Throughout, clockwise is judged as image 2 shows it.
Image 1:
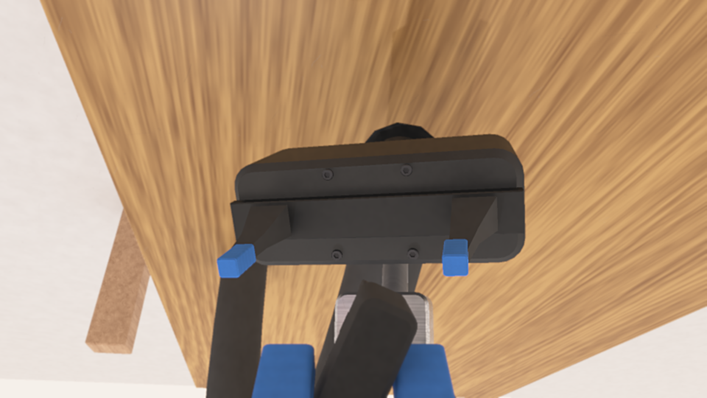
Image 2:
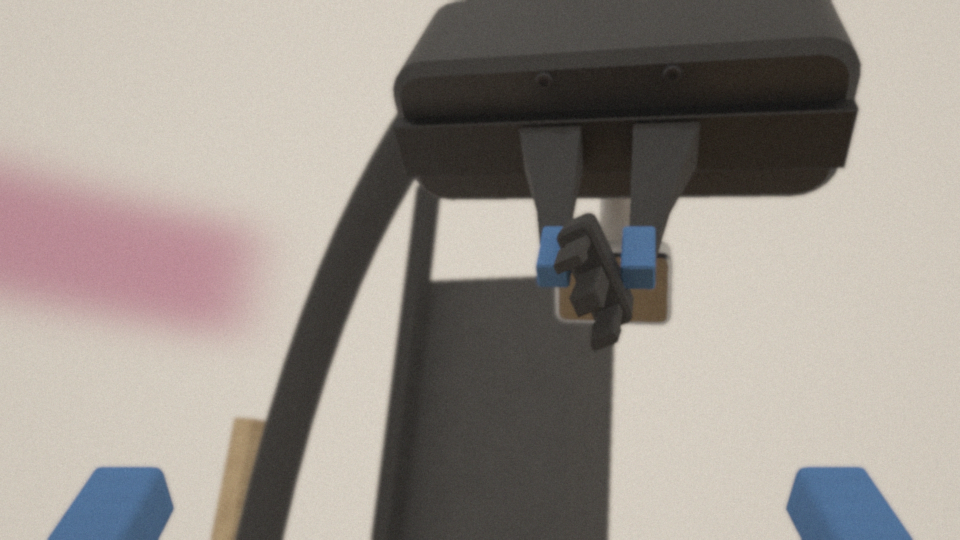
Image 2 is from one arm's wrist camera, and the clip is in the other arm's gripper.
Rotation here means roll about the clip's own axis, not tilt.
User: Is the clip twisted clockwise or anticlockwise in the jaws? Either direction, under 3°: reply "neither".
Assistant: anticlockwise
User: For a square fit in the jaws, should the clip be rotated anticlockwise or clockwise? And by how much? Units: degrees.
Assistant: clockwise, 24°
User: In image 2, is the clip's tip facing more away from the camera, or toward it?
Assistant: toward
